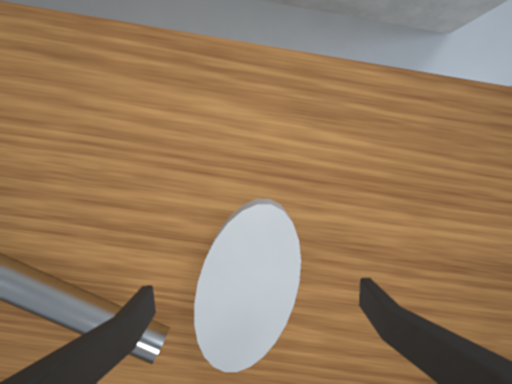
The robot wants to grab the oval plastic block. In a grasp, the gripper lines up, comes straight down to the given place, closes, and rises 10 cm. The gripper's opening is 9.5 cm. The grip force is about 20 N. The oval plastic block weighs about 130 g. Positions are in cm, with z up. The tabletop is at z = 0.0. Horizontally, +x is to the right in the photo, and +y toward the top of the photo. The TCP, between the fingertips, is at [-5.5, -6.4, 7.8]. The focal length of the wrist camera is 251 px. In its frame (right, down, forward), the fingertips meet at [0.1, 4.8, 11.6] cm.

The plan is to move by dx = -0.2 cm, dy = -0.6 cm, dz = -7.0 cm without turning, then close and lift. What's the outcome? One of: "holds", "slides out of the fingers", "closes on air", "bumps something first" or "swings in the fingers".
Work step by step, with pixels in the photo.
Open fingertips: [188, 249] and [316, 245]
Their height above the table: 0.7 cm
Way in: clear.
The fingers overlap it by 1.2 cm from their tips.
Width at the pads: 6.7 cm
Once gripped, the pads press on it about 15° from head-on.
Weight: about 130 g
Center of mass: [246, 286], 3.1 cm horizontally from the middle of where it's gripped
The pads can hold that.
Answer: holds
